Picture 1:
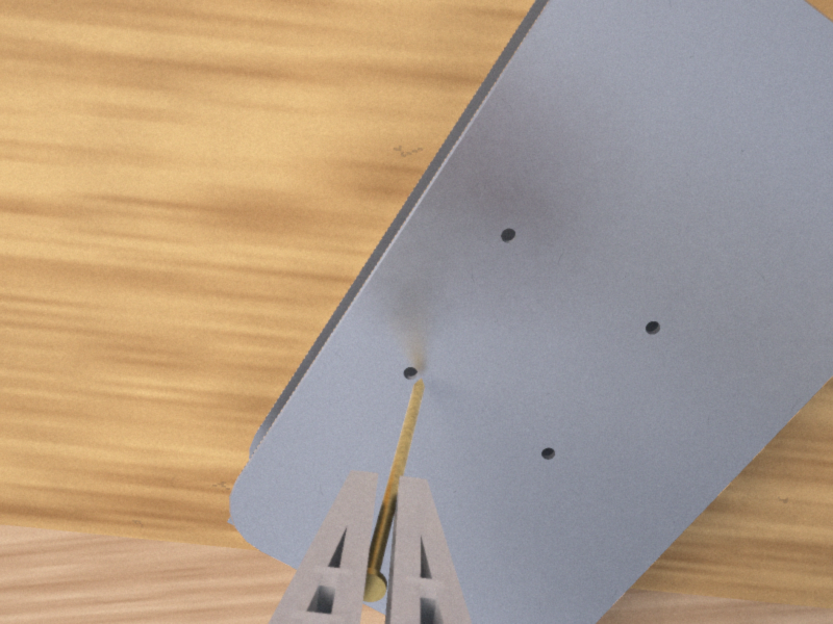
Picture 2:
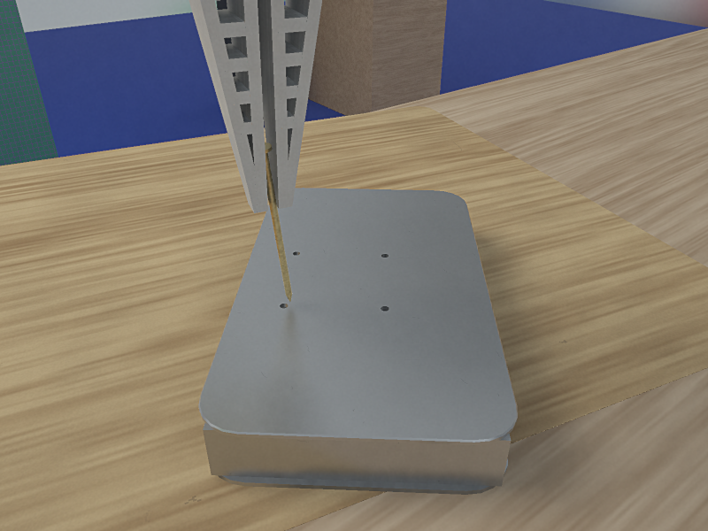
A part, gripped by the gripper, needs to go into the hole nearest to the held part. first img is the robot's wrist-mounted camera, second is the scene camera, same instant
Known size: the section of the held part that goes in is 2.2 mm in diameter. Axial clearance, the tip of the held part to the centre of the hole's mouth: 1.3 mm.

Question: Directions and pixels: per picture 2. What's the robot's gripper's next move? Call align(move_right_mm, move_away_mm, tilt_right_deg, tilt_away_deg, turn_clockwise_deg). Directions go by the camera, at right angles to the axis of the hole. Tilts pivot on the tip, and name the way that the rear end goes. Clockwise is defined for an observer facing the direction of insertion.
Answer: align(-2.2, -0.3, 5, 4, 0)
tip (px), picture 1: (421, 378)
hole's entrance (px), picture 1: (410, 373)
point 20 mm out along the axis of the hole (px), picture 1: (407, 424)
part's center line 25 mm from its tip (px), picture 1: (403, 449)
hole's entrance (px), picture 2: (283, 305)
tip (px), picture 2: (290, 301)
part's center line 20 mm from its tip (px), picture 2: (281, 253)
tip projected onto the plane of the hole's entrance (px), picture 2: (290, 304)
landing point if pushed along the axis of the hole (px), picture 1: (421, 375)
